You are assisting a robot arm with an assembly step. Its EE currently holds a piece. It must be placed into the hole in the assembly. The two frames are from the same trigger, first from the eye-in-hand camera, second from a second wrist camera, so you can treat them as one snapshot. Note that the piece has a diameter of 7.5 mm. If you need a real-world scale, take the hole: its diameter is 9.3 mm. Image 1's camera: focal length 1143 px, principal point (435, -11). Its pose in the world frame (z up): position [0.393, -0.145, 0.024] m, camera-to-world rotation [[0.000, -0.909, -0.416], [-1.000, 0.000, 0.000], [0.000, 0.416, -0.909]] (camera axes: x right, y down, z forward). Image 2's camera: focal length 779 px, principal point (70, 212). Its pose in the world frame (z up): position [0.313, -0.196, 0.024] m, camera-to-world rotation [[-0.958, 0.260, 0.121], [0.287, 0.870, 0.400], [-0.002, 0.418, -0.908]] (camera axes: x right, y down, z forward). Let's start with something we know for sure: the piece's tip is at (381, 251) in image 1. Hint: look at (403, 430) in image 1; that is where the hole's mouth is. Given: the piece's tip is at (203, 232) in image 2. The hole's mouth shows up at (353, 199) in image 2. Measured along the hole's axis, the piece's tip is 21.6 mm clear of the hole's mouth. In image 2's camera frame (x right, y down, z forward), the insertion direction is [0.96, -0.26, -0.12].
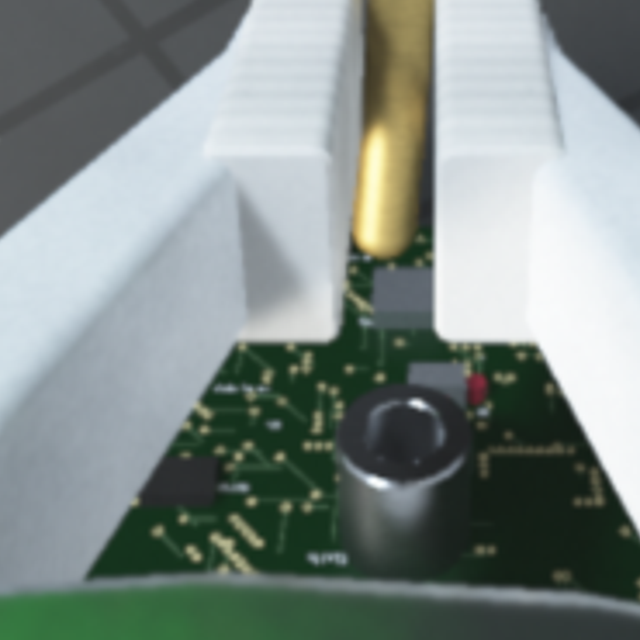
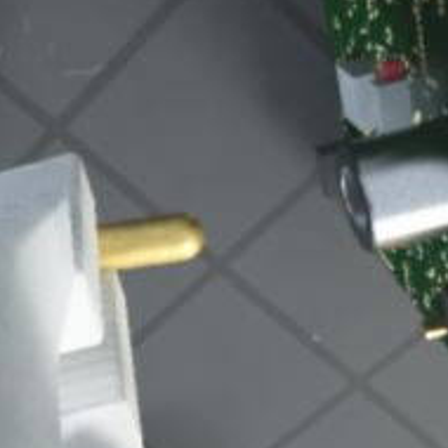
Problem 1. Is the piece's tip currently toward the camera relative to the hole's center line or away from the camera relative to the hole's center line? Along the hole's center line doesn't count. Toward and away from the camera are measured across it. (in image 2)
away
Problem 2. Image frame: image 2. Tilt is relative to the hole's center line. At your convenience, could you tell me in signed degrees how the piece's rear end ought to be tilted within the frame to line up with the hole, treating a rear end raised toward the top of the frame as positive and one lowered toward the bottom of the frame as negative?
-6°
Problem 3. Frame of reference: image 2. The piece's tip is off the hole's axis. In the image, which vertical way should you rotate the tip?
Up
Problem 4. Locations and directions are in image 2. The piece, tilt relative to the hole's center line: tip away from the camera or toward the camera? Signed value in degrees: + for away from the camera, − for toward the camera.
-1
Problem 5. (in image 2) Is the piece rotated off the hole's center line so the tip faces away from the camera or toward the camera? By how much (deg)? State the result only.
toward, 1 deg
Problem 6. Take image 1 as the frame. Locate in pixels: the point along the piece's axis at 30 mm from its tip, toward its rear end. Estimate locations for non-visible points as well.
(401, 15)
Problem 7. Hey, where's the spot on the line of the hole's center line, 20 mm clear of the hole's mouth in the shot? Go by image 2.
(217, 235)
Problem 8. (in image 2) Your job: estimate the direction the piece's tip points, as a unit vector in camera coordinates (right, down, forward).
[0.98, -0.15, -0.15]
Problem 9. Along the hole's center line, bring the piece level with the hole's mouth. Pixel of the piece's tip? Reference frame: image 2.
(341, 196)
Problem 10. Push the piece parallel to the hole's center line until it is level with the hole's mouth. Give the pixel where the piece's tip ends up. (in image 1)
(385, 391)
